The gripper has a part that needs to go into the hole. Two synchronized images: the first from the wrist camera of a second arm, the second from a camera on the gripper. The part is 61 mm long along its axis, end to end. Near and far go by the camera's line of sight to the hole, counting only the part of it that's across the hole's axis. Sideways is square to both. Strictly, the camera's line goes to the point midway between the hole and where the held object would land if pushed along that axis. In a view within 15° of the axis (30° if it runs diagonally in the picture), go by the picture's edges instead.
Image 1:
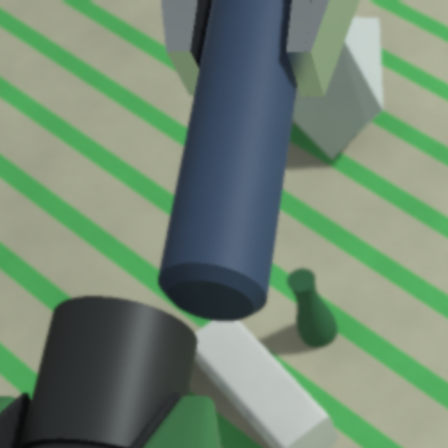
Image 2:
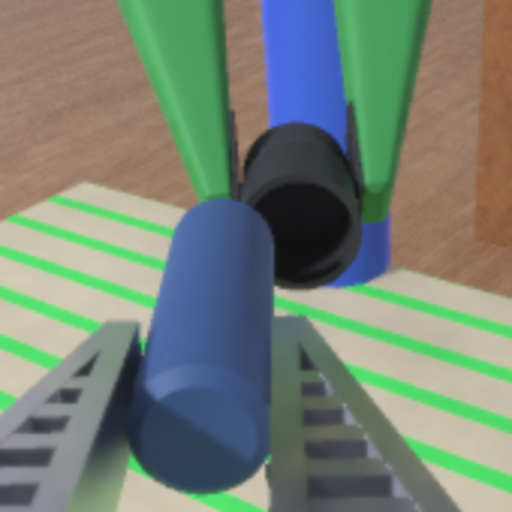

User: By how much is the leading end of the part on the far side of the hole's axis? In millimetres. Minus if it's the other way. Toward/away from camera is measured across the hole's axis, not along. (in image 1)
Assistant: -5.7

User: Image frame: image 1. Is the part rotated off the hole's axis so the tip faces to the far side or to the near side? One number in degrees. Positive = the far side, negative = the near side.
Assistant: 0

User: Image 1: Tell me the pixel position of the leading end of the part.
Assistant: (211, 302)

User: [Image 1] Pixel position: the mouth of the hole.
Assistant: (127, 330)

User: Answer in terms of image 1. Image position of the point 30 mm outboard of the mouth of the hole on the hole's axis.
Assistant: (161, 166)

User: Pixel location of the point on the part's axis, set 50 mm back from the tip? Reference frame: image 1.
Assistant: (254, 48)

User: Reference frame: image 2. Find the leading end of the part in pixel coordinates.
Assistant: (223, 243)

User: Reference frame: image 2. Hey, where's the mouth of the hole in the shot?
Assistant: (299, 233)

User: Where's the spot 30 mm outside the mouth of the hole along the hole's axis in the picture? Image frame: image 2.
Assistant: (304, 306)

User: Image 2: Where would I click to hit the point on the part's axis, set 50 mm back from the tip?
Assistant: (204, 390)

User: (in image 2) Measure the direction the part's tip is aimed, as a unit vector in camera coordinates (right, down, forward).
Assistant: [0.03, -0.34, 0.94]

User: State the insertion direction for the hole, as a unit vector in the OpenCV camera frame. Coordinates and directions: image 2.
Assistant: [0.03, -0.34, 0.94]

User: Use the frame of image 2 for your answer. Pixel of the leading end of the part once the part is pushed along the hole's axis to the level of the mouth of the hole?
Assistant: (224, 233)

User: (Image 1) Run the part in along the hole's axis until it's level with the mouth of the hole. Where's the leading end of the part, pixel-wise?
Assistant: (206, 330)
